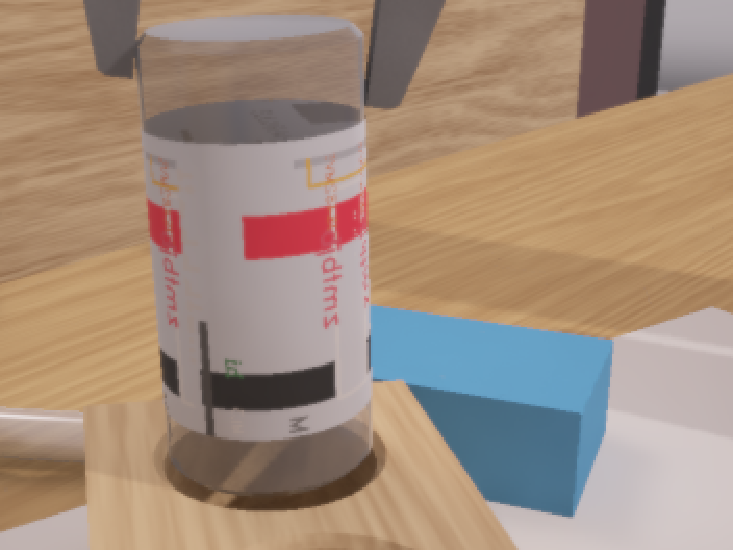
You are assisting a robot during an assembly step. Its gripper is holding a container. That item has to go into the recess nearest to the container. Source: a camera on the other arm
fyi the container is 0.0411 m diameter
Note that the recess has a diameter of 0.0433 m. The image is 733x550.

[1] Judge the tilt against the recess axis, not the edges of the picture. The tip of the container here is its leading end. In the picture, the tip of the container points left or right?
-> right
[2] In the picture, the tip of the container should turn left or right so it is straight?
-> left
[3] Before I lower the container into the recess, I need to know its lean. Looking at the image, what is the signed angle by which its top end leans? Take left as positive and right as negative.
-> 3°
